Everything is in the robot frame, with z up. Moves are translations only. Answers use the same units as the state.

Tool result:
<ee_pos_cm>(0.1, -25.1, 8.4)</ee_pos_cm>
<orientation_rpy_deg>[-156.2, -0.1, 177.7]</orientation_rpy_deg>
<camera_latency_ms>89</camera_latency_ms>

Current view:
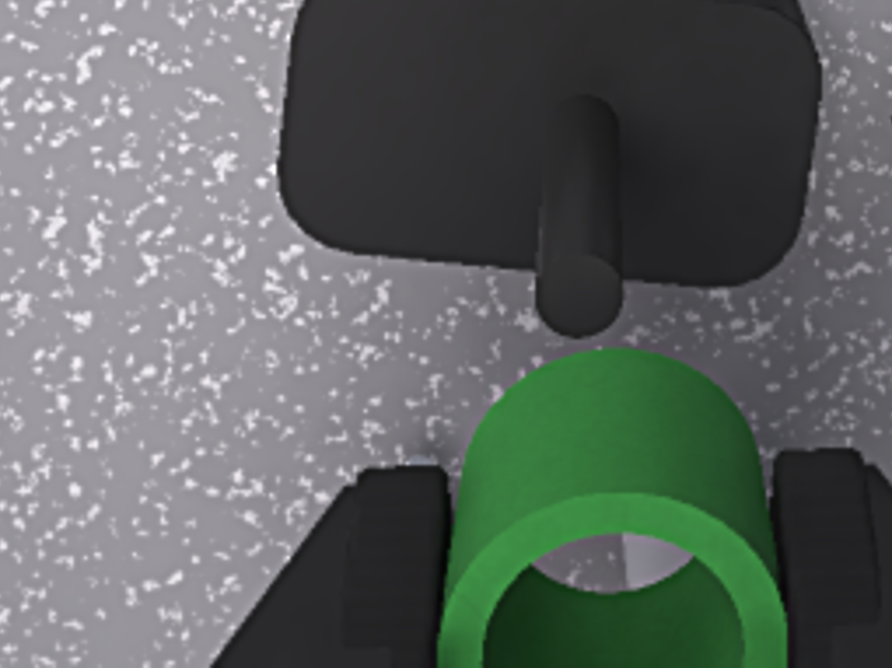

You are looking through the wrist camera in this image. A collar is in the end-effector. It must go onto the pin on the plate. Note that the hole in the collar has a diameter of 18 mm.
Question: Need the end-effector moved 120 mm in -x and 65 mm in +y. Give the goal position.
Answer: (-11.9, -18.6, 8.4)
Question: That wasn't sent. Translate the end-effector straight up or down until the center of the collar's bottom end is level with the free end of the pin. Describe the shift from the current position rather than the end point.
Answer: (0.0, 0.0, -2.5)
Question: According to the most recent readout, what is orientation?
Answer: [-156.2, -0.1, 177.7]
